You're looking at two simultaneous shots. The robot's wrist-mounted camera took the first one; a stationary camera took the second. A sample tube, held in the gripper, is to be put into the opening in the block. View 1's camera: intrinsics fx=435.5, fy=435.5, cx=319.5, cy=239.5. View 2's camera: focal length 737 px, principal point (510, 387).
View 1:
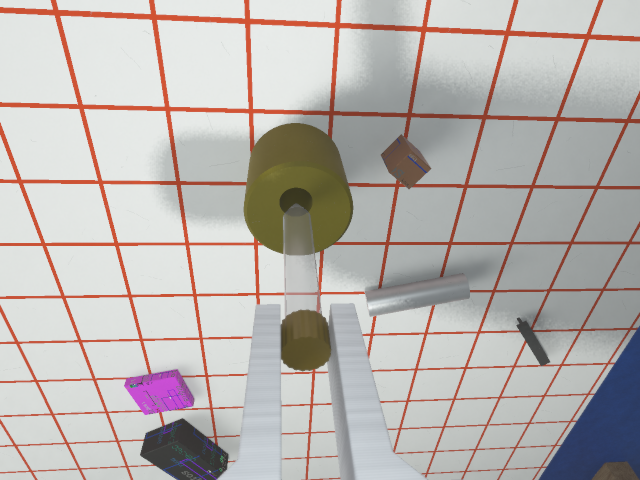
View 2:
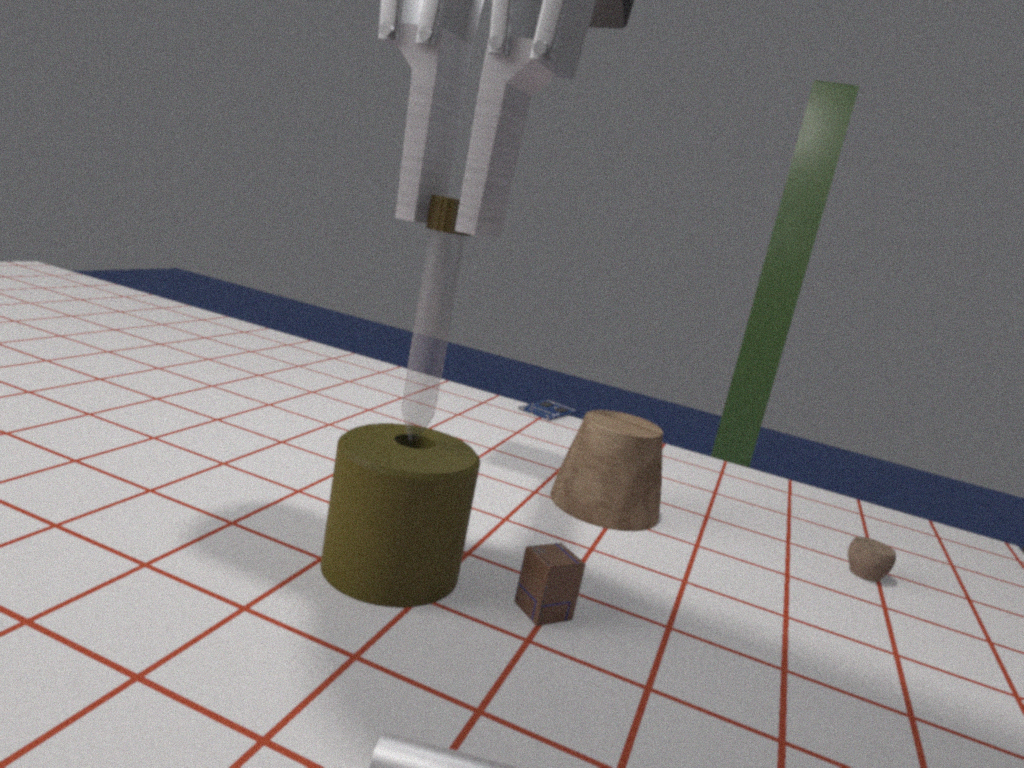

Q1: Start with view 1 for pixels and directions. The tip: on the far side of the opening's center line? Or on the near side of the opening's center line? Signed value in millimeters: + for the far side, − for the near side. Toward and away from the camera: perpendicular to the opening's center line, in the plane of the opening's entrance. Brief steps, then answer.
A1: View 1: tip at (296, 206), opening at (296, 202)
View 2: tip at (413, 439), opening at (414, 441)
Let g be the gap along the axis, d the offset away from view 1's camera, and s the offset to the right in view 1
s ≈ -0.1 mm
In view 1 it looks 1.9 mm out along the axis: 0.5 g + 0.87 d = 1.9
In view 2 it looks 0.5 mm out along the axis: 0.94 g - 0.32 d - 0.12 s = 0.5
Solving: g = 1.1 mm, d = 1.6 mm
=> 1.6
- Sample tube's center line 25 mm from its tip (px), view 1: (298, 234)
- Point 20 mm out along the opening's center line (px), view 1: (297, 224)
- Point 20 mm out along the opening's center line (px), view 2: (422, 393)
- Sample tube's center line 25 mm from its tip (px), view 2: (423, 378)
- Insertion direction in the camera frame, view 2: [-0.19, 0.95, 0.25]
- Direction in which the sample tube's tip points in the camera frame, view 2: [-0.19, 0.95, 0.25]
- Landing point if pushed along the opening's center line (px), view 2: (412, 442)
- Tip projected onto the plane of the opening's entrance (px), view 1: (296, 205)
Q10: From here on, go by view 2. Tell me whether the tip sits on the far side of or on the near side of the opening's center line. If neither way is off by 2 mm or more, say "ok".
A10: ok
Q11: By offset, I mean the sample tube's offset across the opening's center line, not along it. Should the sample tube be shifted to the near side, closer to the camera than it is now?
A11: No
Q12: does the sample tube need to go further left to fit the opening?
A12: no
